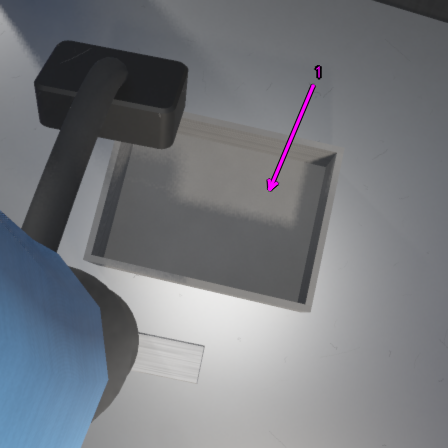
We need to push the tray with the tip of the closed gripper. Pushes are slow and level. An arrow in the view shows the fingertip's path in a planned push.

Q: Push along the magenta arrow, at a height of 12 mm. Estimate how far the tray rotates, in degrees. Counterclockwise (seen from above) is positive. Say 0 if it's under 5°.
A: -11

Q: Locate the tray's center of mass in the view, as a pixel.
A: (215, 210)
